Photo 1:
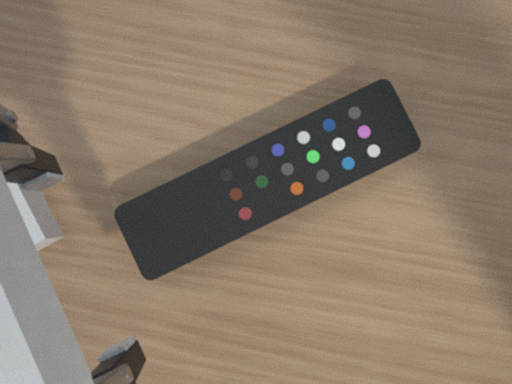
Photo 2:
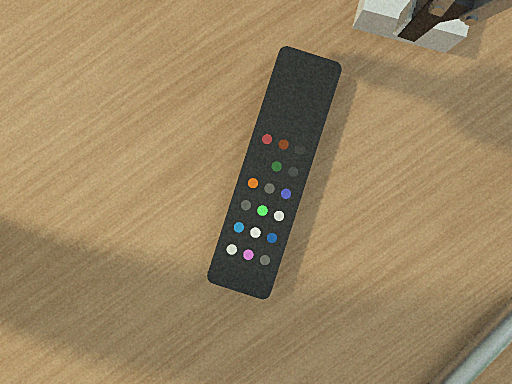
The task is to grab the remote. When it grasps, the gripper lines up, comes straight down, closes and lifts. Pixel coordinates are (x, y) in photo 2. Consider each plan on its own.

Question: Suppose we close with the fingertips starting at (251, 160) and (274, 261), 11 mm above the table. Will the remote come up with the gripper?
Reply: No

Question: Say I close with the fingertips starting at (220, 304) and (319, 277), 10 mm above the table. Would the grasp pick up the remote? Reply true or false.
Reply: false

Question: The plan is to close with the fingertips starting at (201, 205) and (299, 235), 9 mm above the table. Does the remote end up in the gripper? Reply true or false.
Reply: true

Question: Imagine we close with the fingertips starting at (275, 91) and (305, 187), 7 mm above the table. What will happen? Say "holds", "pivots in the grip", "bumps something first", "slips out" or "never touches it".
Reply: bumps something first

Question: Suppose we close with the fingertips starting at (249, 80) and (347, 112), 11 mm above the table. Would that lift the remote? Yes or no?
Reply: Yes

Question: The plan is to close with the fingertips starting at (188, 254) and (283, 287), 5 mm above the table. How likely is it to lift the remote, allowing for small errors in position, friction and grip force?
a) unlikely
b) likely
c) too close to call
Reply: b

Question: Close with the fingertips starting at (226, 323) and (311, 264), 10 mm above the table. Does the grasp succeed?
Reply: No

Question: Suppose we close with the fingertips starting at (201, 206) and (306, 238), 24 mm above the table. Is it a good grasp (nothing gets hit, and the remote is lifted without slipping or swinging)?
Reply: No

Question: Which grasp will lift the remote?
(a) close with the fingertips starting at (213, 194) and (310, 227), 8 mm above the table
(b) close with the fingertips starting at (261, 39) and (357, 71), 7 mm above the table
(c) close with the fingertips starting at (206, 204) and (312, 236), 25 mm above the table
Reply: (a)

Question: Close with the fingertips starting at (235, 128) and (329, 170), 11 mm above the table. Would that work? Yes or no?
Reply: Yes

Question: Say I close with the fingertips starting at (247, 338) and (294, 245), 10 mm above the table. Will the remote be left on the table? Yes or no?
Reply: Yes

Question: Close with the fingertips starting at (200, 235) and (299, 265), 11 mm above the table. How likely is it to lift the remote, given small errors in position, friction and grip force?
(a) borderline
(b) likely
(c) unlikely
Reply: b
